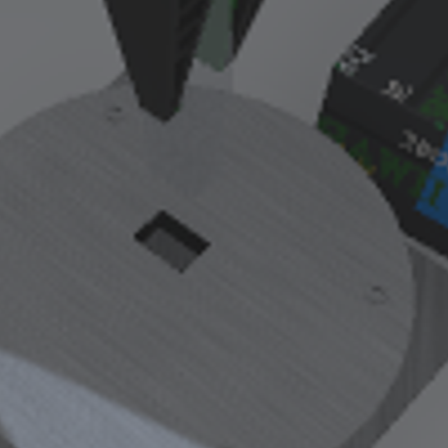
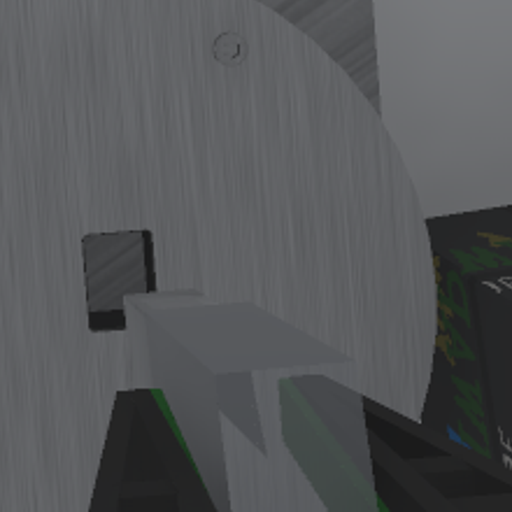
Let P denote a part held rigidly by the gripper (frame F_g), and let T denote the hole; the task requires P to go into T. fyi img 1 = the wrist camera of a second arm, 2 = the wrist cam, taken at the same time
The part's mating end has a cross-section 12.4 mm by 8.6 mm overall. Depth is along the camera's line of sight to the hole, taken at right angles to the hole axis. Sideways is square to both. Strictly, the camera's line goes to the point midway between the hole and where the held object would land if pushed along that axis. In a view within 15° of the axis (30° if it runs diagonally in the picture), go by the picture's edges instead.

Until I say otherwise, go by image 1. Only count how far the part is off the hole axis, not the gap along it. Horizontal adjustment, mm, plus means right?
-0.9 mm

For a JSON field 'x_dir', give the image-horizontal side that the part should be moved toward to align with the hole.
left

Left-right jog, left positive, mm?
0.9 mm

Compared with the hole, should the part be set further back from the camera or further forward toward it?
Further forward

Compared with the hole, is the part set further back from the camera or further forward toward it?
Further back

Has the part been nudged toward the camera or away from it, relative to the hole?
Away from it

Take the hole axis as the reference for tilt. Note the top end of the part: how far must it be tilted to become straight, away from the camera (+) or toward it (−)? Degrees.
-7°

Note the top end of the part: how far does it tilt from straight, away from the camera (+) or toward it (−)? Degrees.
7°

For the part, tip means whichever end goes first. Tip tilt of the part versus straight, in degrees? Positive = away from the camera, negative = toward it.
-7°

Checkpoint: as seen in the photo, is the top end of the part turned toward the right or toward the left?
left
